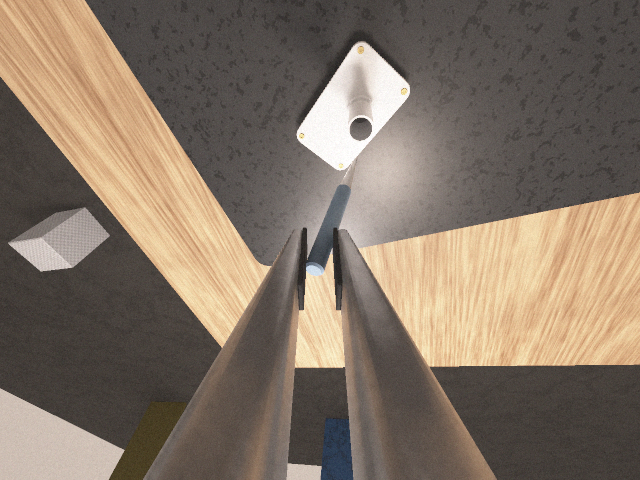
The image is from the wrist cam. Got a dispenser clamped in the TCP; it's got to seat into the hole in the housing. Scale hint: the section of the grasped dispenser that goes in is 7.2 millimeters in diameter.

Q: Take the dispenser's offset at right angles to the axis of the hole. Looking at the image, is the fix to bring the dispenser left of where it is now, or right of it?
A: The fix is to bring it right.

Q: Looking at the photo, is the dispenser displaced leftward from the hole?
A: Yes

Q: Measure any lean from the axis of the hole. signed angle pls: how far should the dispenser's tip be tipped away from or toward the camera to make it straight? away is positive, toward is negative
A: +5°

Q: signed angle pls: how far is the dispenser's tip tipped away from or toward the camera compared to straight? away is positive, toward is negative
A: -5°

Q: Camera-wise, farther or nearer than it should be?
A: Farther

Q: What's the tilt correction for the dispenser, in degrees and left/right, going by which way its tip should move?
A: 10° left

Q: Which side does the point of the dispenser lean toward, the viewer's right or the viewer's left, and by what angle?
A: The viewer's right, 10°
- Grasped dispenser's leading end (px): (356, 156)
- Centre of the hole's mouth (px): (360, 129)
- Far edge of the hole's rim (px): (360, 140)
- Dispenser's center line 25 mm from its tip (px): (349, 175)
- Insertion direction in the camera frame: [0.11, -0.62, 0.78]
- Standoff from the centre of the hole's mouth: 0.3 mm
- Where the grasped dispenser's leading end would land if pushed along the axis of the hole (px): (356, 156)
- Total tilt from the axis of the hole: 11°
